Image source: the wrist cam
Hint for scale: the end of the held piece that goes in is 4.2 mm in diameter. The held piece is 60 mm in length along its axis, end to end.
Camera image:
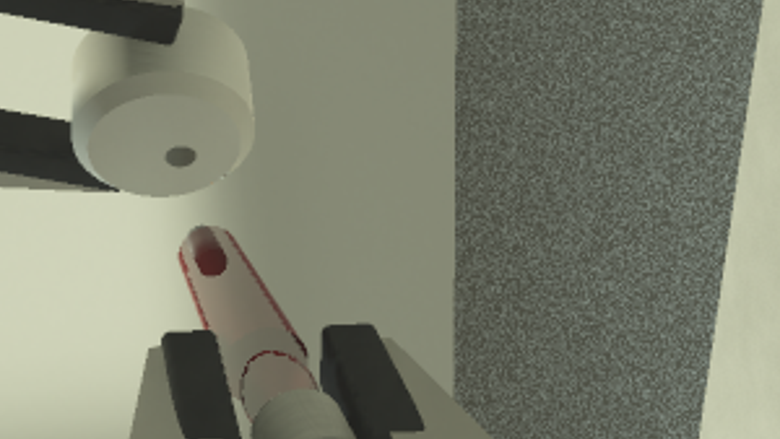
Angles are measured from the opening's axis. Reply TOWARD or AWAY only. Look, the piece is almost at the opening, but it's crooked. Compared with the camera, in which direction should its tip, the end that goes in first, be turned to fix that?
TOWARD
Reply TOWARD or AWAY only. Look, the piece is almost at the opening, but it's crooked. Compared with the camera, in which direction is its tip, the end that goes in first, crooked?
AWAY
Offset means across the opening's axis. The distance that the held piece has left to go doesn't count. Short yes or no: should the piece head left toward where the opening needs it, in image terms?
Yes
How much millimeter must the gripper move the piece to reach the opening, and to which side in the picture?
2.0 mm to the left
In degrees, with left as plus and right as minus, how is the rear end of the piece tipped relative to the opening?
-10°
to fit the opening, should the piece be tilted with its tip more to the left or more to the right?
right
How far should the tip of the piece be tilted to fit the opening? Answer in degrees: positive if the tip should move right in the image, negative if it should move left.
+10°
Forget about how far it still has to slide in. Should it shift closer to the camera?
No
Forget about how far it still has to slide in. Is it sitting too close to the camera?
Yes
